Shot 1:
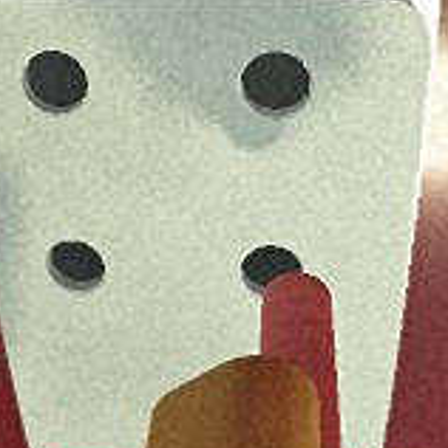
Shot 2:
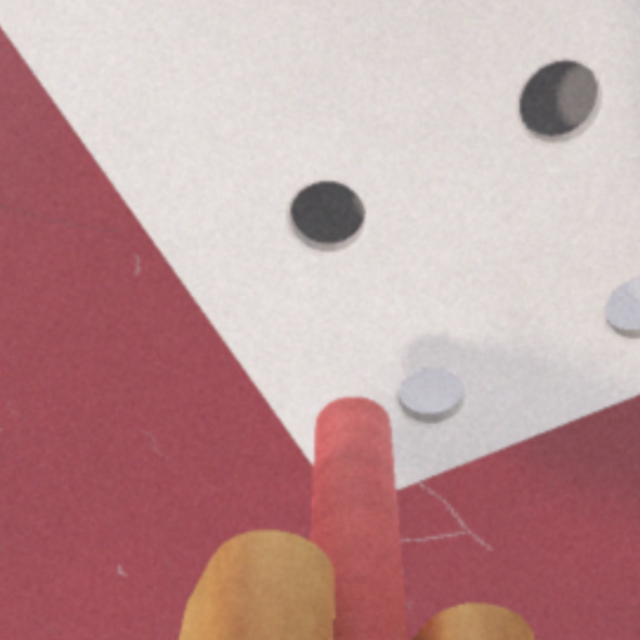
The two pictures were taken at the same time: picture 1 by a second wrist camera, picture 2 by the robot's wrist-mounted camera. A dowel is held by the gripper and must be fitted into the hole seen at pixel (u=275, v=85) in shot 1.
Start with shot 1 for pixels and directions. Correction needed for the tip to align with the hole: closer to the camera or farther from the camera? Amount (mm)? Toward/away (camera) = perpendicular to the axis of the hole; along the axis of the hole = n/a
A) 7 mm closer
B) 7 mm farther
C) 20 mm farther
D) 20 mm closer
D
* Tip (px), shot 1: (296, 301)
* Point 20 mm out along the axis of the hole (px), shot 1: (272, 141)
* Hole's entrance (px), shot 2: (432, 398)
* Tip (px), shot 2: (353, 426)
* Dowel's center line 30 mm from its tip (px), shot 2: (357, 621)
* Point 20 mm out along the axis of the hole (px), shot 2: (442, 479)
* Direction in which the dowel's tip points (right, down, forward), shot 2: [-0.02, -0.59, 0.81]
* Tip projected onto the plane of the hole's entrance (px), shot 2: (353, 312)
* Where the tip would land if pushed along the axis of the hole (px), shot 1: (296, 198)
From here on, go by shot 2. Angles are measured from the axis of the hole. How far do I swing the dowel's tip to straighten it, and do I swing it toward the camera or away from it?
2°, away from the camera
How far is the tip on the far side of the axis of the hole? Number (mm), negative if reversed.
-16
